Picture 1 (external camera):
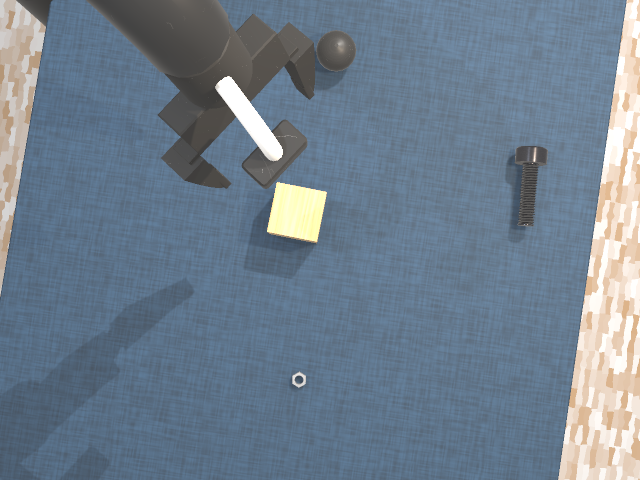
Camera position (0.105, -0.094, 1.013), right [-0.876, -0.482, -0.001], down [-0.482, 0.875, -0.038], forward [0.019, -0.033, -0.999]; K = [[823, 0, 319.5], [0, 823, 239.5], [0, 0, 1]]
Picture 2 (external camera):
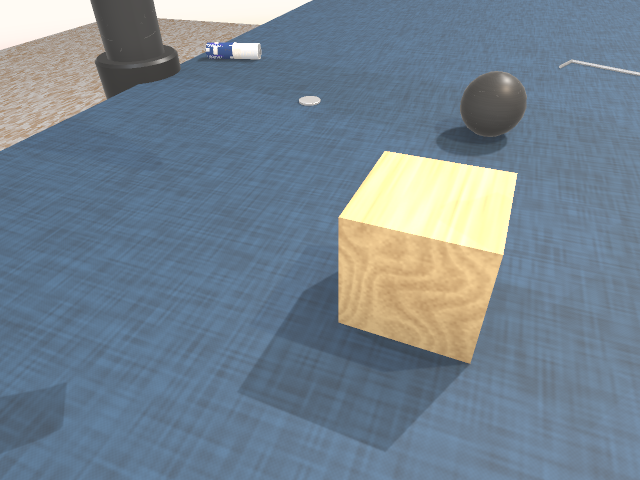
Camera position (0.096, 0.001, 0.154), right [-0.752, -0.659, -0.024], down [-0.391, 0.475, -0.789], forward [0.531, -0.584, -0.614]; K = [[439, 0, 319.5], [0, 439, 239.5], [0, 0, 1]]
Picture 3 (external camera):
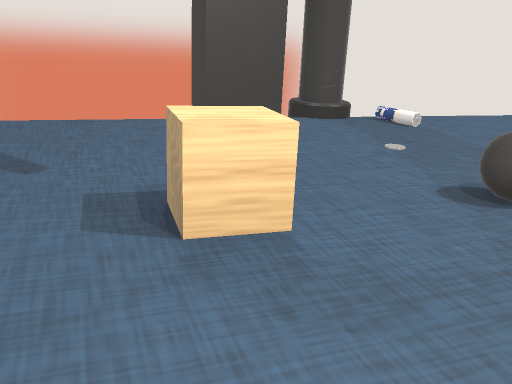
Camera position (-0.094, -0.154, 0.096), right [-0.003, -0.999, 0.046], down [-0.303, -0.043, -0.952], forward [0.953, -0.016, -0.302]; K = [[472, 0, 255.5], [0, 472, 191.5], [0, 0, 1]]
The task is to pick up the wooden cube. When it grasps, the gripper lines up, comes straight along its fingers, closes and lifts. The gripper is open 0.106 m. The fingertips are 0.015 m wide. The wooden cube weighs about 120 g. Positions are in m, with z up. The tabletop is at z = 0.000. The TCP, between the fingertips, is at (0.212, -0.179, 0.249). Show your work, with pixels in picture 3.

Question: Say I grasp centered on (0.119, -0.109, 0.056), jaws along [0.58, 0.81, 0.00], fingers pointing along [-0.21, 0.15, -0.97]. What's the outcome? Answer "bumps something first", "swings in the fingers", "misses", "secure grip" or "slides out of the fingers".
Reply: Open fingertips: (80, 115) and (245, 149)
Their height above the table: 0.056 m
Way in: clear.
Between the pads: nothing. They close 0.005 m to the side of it.
Answer: misses
